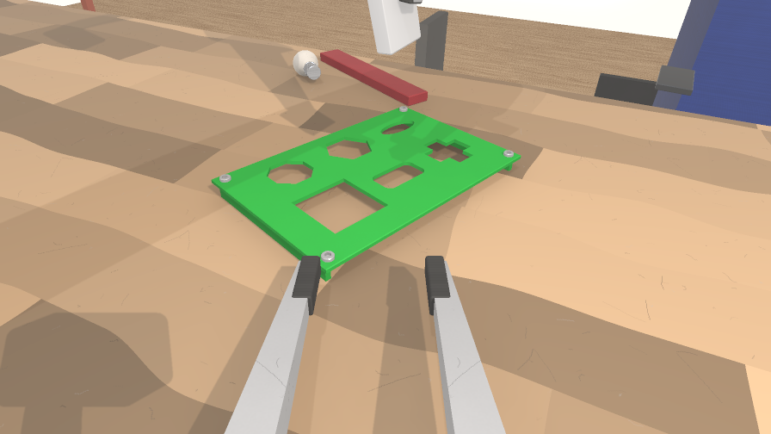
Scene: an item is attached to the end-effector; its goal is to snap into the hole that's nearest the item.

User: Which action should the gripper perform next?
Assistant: Swing the item's upper end 11.4° right and 2.0° away from the camera, pivoting on its lower end. Twist it 5.5° clockwise, as seen from its upper end. Move the item 0.4 cm away from the camera. Then push it straight in.
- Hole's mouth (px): (398, 174)
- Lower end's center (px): (399, 46)
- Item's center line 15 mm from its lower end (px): (394, 12)
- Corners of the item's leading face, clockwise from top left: (379, 54), (407, 37), (419, 38), (391, 55)
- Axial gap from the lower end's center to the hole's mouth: 7.1 cm
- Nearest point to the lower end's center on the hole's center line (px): (404, 43)
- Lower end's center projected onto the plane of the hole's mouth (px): (394, 177)
